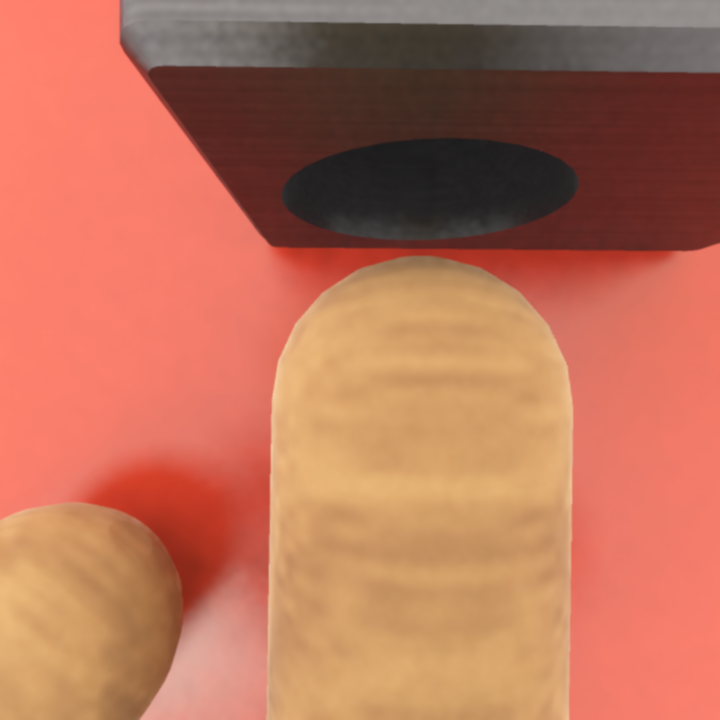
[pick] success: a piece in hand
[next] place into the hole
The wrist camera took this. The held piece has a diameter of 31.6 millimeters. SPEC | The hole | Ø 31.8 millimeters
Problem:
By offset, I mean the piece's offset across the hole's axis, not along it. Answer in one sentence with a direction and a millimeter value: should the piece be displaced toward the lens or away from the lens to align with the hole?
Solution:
It should be displaced 1.0 mm away from the lens.
